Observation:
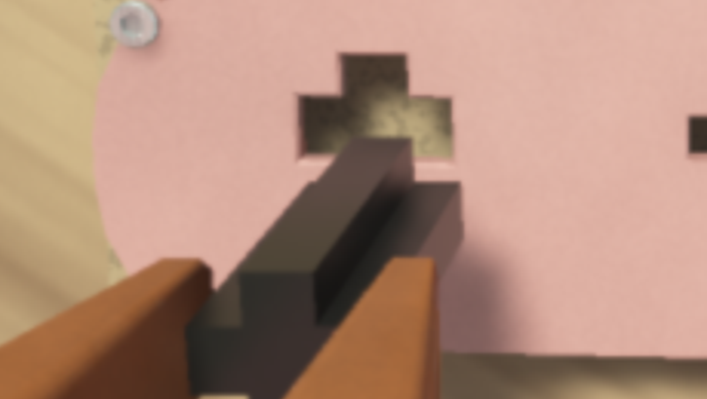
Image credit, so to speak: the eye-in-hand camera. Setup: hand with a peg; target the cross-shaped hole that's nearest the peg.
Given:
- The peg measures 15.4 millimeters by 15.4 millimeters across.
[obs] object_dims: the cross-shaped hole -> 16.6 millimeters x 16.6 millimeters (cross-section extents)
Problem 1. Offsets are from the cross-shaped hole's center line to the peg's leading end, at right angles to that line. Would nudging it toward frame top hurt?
No
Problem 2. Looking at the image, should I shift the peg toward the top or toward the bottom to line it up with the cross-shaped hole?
Shift it toward the top of the image.
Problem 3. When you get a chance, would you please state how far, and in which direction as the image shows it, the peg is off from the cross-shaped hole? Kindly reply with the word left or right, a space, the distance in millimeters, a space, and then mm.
right 4.4 mm
